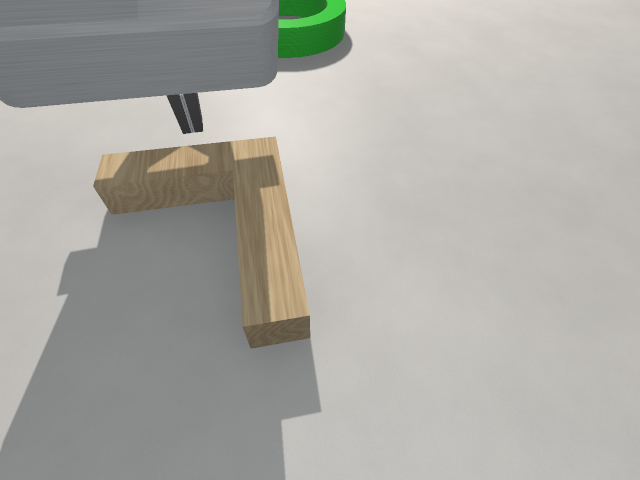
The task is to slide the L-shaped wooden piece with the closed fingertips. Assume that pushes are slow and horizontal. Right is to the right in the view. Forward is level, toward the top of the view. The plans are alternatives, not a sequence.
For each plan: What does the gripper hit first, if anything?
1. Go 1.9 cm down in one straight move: The table
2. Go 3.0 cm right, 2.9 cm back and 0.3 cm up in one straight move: The L-shaped wooden piece
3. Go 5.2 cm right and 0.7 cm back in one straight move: Nothing
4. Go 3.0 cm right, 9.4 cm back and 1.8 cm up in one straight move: The L-shaped wooden piece
